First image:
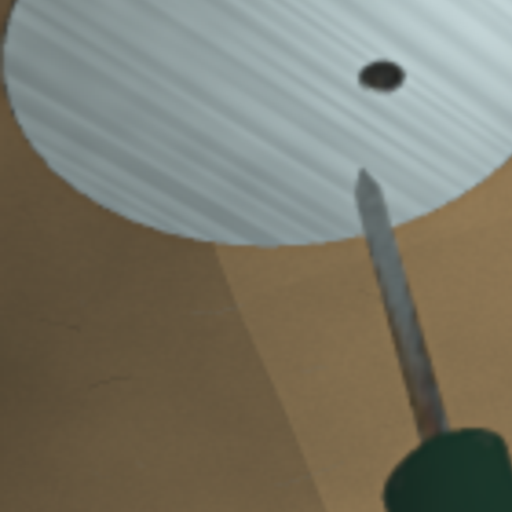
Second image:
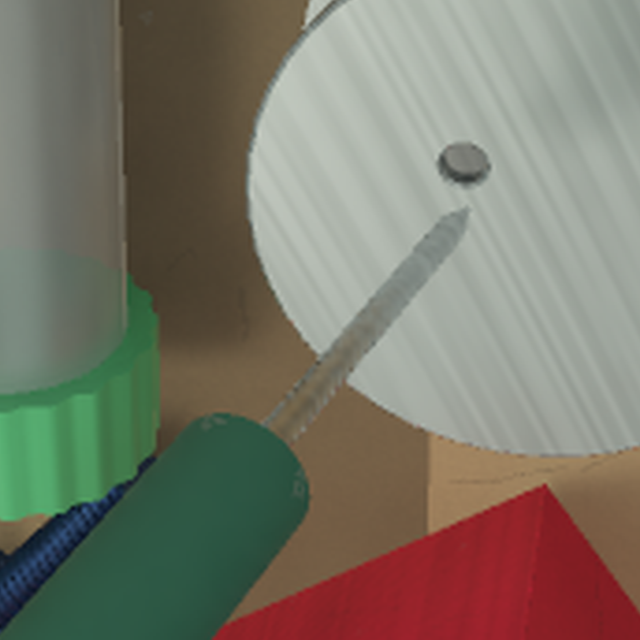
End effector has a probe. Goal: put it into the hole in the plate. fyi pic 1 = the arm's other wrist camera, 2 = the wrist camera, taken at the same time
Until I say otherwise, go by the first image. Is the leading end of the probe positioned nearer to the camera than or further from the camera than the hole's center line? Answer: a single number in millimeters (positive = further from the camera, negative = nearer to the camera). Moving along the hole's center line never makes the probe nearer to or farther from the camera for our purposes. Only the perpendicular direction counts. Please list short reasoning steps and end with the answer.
The first image: tip at (361, 169), hole at (381, 77)
The second image: tip at (468, 208), hole at (464, 166)
Let g be the gap along the axis, d the offset away from the first image's camera, and s the offset to the right in the first image
s ≈ -0.6 mm
In the first image it looks 8.8 mm out along the axis: 0.64 g + 0.77 d = 8.8
In the second image it looks 3.2 mm out along the axis: 0.47 g - 0.86 d - 0.19 s = 3.2
Solving: g = 10.9 mm, d = 2.4 mm
So: +2.4
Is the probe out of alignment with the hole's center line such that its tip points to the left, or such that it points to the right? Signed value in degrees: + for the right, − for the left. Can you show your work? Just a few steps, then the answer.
Tip at (361, 169)
30 mm back along its center line: (423, 393)
If it were straight, that would be at (322, 428)
The difference has a component of 97.4 px to the right
At about 13.33 px/mm, that's 97.4 / 13.33 = 7.3 mm
Its rear end leans asin(7.3 / 30) = 14° that way, so its tip points to the left
So: -14
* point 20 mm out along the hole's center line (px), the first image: (360, 219)
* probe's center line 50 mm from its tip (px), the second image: (155, 581)
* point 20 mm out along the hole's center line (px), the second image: (434, 289)
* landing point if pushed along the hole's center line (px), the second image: (482, 146)
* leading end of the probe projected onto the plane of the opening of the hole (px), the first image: (372, 95)
